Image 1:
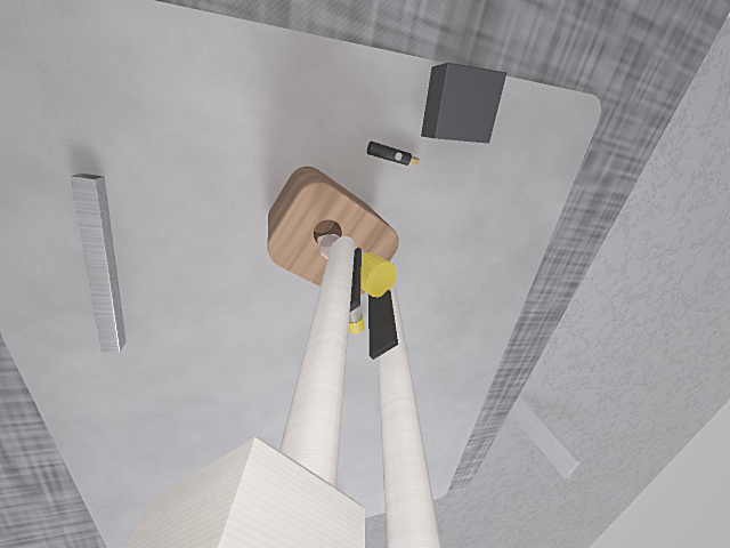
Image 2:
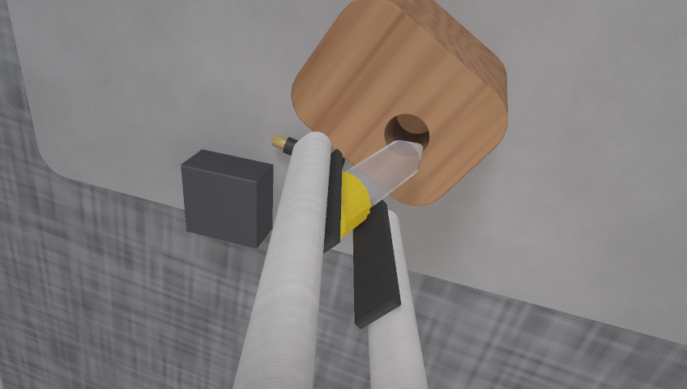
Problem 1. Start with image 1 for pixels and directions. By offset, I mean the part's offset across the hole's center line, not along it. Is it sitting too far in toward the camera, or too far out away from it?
Too far in toward the camera
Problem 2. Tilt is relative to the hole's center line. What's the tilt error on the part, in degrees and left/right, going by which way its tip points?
18° left
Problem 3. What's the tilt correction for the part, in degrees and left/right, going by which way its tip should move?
18° right
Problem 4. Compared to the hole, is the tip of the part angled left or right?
Left.
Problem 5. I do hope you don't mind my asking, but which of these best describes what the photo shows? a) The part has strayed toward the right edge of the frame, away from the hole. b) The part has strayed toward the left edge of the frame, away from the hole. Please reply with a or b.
b
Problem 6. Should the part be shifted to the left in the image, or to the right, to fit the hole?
It should be shifted to the right.
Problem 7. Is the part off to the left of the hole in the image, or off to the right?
It's off to the left.
